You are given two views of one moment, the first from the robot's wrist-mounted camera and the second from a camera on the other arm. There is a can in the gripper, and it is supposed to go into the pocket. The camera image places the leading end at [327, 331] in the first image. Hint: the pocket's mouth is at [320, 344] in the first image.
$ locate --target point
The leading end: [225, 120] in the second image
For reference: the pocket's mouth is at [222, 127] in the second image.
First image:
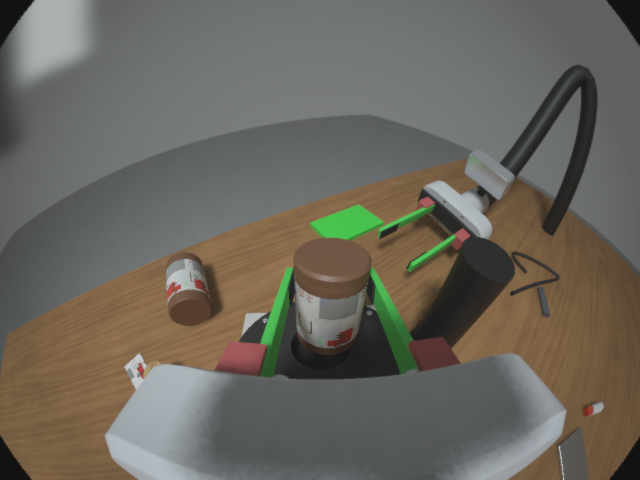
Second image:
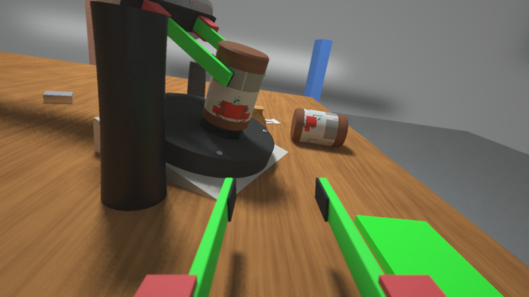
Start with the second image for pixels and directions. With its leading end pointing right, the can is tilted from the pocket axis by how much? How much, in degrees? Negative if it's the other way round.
3
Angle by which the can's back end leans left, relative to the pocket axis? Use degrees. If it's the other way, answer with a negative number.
3
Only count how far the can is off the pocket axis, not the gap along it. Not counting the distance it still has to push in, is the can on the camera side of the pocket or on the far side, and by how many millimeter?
On the camera side, 6.4 mm.
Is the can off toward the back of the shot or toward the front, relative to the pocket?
Toward the front
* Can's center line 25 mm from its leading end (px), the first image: [328, 310]
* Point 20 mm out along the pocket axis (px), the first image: [320, 328]
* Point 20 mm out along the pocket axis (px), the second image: [227, 111]
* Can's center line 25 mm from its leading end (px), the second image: [231, 98]
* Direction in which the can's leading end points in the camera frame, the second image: [-0.31, 0.84, 0.44]
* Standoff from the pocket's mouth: 11.5 mm
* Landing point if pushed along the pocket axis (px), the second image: [222, 130]
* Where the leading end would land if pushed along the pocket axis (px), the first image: [326, 340]
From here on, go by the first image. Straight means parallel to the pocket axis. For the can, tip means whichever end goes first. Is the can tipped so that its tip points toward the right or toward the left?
Its tip points toward the left.
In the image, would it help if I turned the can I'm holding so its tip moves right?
Yes
